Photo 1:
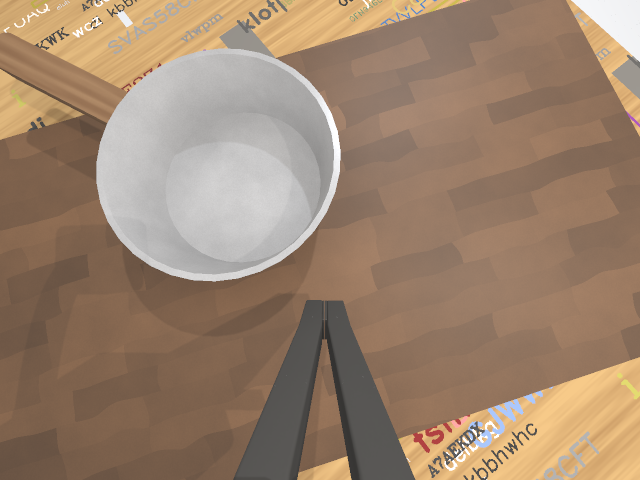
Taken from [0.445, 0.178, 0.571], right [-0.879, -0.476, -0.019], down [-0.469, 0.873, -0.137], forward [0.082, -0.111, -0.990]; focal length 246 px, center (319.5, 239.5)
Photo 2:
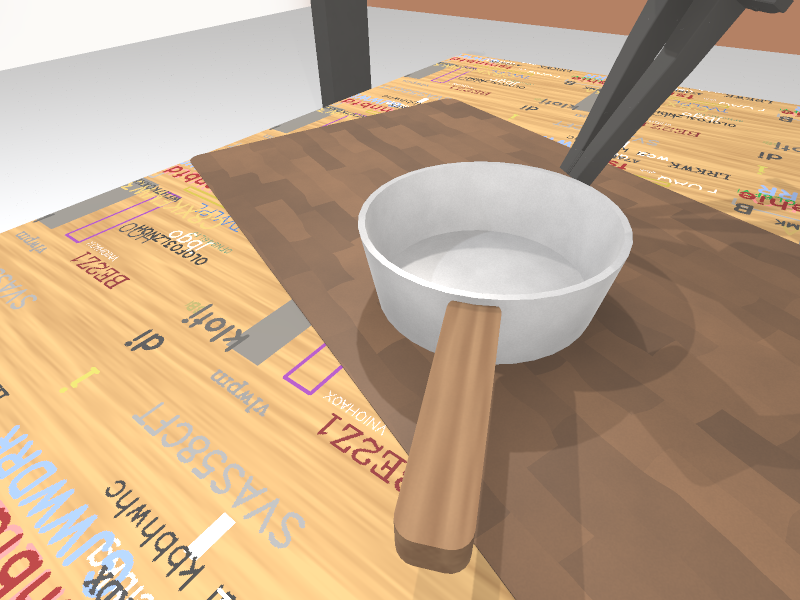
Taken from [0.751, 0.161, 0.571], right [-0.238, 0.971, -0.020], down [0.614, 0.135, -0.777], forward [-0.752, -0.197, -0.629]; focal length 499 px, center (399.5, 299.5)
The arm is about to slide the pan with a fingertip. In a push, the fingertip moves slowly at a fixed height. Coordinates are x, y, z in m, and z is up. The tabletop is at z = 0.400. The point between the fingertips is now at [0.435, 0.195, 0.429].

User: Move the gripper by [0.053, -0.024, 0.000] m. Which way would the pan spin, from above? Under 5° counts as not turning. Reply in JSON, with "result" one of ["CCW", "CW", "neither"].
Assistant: {"result": "neither"}

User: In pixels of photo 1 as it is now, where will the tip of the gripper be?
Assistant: [264, 228]
